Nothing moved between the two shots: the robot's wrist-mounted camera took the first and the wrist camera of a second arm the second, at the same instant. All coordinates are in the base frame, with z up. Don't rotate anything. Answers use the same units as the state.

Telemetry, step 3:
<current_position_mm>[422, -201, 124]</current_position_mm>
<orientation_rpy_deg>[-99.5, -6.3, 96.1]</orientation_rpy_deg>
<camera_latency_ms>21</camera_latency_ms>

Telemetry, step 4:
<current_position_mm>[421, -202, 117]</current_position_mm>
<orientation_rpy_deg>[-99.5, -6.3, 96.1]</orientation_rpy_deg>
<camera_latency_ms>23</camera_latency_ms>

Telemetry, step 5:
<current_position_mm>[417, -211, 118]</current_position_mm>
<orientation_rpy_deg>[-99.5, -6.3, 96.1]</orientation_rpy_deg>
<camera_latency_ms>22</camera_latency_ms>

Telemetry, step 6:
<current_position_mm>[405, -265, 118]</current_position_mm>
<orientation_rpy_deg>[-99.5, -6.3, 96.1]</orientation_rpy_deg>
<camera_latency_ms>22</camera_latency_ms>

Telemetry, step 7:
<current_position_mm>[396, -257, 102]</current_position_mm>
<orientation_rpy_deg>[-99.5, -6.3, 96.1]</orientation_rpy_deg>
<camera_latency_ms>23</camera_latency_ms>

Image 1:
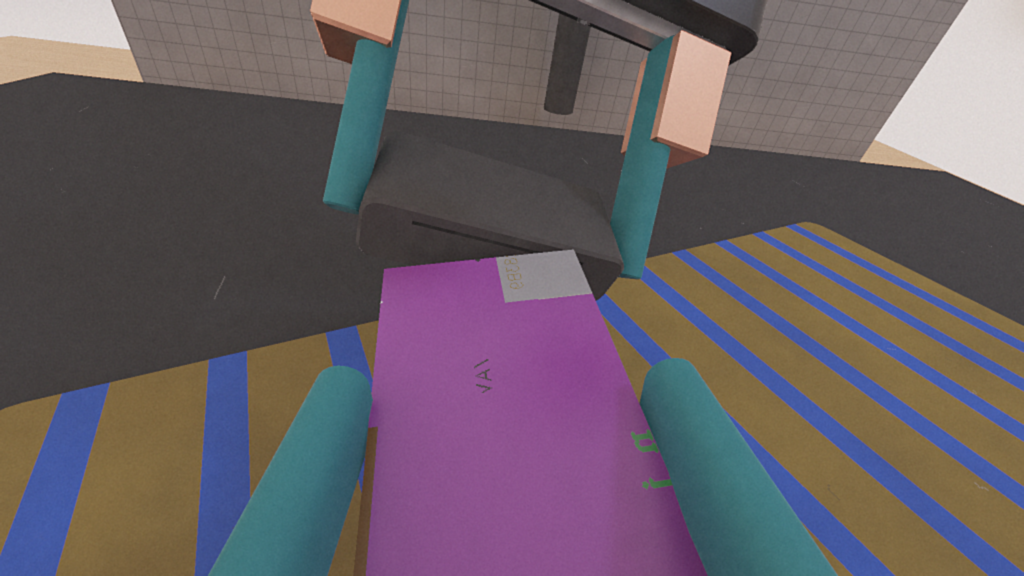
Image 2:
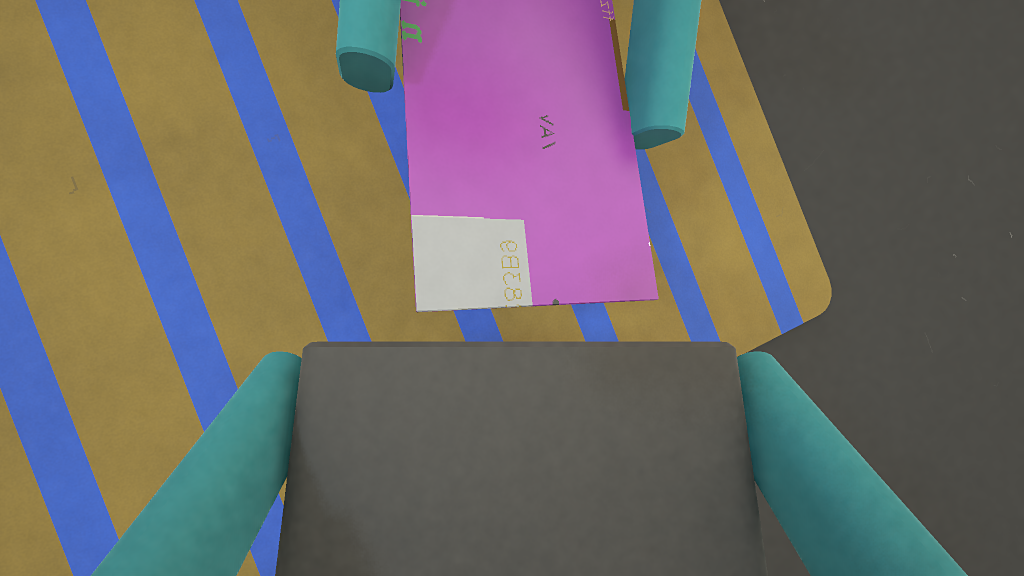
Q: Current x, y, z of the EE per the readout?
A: [396, -257, 102]
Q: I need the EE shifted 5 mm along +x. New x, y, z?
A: [401, -257, 102]
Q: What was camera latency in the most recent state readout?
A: 23 ms
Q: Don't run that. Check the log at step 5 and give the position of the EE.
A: [417, -211, 118]
